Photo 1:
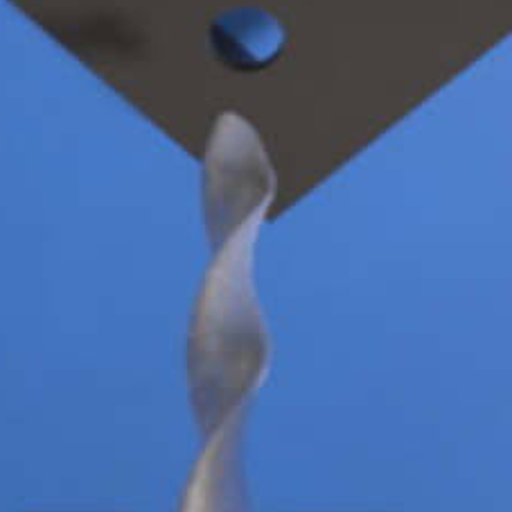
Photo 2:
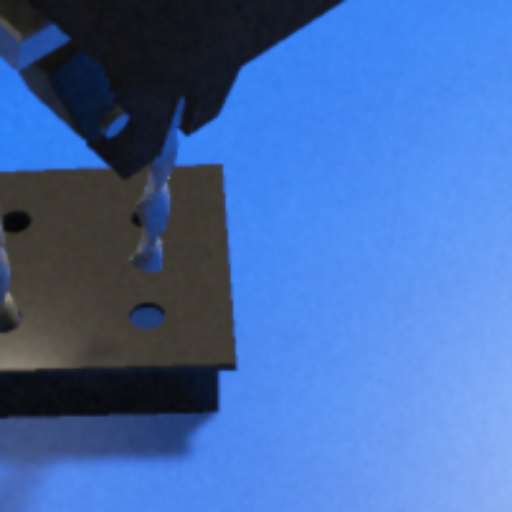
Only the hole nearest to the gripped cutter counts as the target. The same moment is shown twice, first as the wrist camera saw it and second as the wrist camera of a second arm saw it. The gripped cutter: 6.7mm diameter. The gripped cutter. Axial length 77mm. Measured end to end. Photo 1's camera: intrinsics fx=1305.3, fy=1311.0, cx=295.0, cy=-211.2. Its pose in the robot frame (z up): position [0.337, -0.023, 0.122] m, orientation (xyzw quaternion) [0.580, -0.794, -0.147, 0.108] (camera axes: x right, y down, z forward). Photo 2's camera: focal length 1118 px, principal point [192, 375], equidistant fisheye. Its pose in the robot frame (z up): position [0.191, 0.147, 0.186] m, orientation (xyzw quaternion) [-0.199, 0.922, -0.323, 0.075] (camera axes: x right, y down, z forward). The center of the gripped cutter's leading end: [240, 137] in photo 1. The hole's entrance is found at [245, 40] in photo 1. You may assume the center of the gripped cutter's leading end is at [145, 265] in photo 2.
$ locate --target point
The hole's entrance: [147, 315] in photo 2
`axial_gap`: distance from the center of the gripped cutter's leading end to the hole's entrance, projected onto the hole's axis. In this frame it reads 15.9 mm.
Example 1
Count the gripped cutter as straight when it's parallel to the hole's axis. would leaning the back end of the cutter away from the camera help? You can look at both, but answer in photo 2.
yes

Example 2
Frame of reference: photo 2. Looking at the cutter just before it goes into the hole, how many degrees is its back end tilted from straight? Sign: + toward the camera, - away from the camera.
+6.7°

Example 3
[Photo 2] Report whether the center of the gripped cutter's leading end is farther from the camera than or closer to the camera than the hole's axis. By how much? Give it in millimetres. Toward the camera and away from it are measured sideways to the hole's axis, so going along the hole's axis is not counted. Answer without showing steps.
0.2 mm closer

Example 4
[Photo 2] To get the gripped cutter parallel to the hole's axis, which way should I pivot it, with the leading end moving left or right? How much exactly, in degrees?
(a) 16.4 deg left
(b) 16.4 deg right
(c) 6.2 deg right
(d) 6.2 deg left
c

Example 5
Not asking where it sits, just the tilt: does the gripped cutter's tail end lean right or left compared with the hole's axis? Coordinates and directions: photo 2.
right

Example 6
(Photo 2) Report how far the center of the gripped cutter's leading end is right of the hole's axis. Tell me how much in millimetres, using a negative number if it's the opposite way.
+0.4

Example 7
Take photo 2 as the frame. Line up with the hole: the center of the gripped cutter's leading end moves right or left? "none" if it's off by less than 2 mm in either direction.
none
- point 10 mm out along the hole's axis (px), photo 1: [241, 96]
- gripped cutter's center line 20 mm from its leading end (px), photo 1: [230, 322]
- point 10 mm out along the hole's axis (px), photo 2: [145, 284]
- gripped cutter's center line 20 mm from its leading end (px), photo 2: [153, 201]
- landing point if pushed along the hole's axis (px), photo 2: [148, 316]
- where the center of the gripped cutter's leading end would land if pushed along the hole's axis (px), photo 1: [246, 43]
